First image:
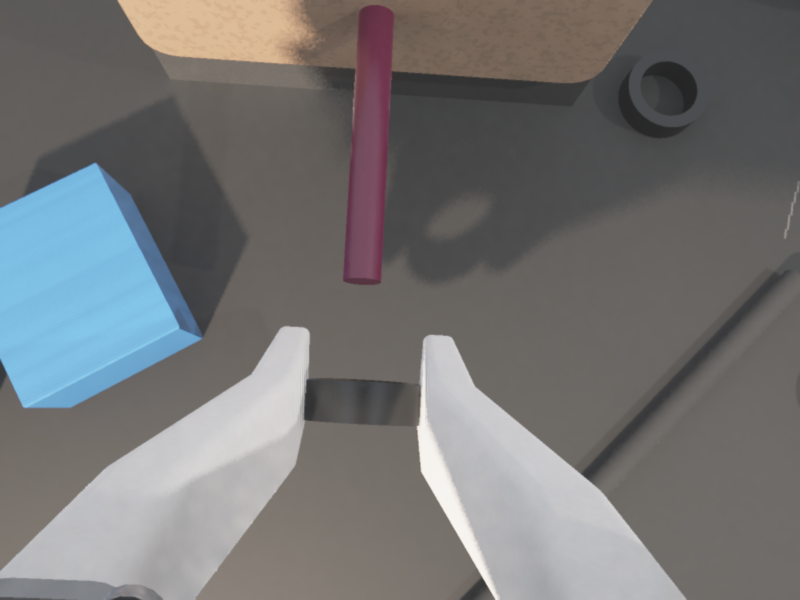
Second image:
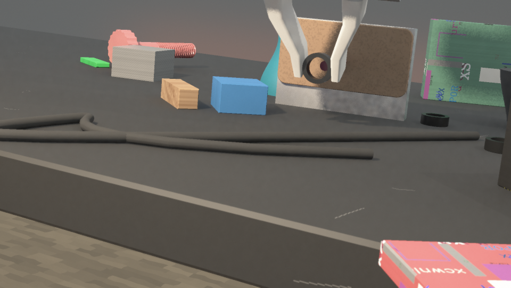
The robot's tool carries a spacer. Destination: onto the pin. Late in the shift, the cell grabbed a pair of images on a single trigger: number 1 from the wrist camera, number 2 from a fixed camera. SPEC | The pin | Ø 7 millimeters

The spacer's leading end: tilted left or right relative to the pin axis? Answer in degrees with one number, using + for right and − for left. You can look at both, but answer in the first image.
0

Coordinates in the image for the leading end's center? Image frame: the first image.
(364, 381)

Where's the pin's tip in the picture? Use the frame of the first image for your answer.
(362, 281)

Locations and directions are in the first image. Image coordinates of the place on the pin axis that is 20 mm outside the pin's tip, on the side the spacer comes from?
(355, 391)

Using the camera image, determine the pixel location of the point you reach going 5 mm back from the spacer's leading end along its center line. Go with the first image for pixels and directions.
(362, 410)

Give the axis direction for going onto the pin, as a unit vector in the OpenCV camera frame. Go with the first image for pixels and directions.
[0.04, -0.99, 0.16]

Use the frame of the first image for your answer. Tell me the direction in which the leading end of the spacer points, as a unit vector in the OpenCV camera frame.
[0.05, -0.99, 0.16]

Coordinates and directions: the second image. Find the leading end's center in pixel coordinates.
(319, 67)

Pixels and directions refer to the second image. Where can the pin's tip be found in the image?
(324, 65)

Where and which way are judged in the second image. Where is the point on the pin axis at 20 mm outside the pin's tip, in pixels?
(317, 67)

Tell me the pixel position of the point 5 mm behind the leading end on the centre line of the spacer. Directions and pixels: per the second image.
(317, 68)

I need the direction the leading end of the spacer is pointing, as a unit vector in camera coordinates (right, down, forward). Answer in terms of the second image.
[0.35, -0.15, 0.92]

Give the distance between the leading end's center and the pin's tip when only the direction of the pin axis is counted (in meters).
0.0182 m

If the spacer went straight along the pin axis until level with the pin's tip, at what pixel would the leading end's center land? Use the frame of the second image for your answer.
(326, 66)

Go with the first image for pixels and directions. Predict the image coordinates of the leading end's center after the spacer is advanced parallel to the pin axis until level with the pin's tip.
(369, 281)
